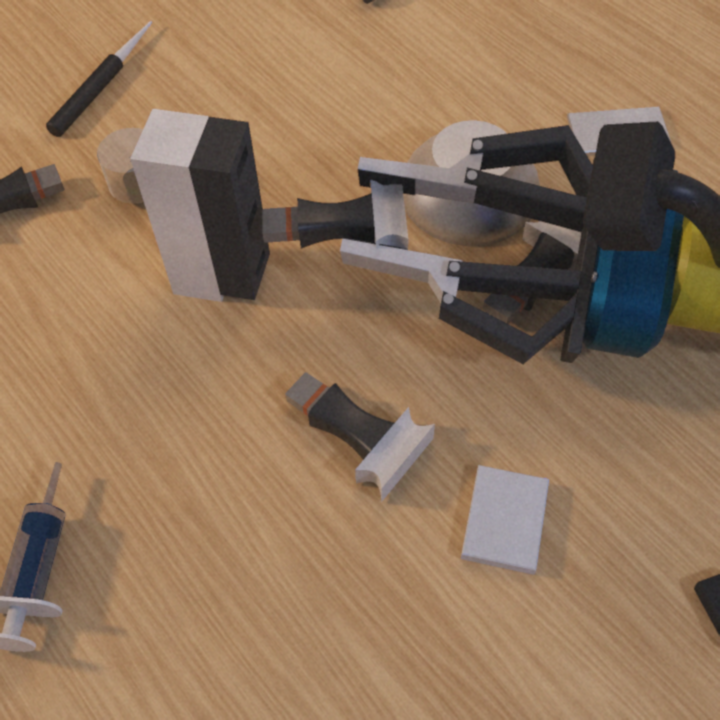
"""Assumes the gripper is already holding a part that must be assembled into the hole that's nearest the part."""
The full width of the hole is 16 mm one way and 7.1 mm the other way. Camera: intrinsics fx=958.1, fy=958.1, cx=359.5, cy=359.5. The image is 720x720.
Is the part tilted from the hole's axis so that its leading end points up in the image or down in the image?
Down
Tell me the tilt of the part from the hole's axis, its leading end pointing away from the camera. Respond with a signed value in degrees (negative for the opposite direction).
-9
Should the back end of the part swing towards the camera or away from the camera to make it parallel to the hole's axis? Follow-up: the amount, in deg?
Towards, 9°
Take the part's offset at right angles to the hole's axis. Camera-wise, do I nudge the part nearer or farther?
farther
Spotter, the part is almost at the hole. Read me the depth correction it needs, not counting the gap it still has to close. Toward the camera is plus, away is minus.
-3 mm
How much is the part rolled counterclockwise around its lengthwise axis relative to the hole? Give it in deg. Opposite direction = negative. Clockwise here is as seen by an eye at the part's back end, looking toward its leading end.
-2
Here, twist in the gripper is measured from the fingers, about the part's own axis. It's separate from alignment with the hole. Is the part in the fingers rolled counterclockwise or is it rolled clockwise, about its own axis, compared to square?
Clockwise
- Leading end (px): (263, 225)
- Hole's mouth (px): (252, 215)
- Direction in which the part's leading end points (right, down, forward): [-1.00, 0.07, -0.01]
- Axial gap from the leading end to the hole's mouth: 7 mm
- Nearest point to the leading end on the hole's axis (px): (265, 217)
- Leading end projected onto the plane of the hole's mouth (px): (249, 223)
